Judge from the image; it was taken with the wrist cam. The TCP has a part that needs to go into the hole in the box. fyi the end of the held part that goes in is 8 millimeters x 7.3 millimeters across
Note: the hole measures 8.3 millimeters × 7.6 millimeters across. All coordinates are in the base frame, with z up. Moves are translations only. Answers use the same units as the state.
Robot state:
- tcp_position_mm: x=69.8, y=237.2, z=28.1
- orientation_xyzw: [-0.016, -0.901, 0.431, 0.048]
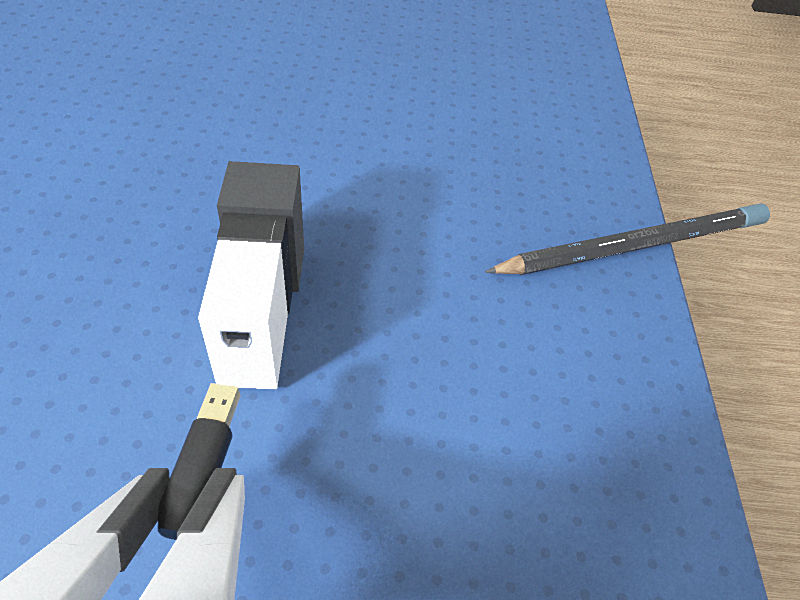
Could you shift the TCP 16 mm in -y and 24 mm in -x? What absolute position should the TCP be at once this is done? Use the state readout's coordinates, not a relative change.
x=45.8, y=221.2, z=28.1
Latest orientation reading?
[-0.016, -0.901, 0.431, 0.048]
